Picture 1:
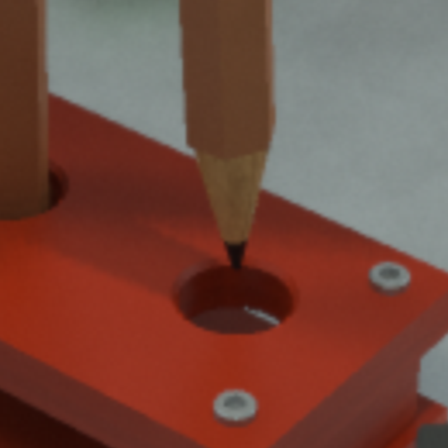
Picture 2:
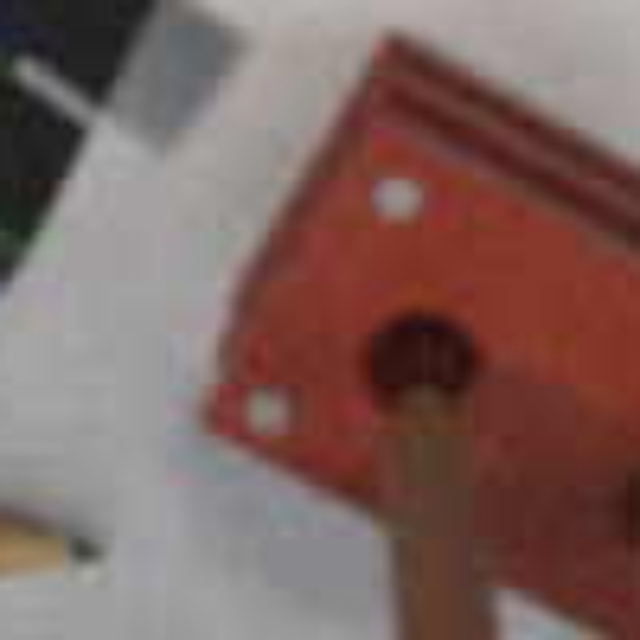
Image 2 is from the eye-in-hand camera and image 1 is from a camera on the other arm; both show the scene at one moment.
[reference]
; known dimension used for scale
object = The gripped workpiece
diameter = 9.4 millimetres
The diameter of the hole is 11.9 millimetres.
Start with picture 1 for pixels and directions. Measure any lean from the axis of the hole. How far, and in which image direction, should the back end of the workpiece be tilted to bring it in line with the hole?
4° to the right
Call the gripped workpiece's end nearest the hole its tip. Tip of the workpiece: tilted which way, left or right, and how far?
4° to the right
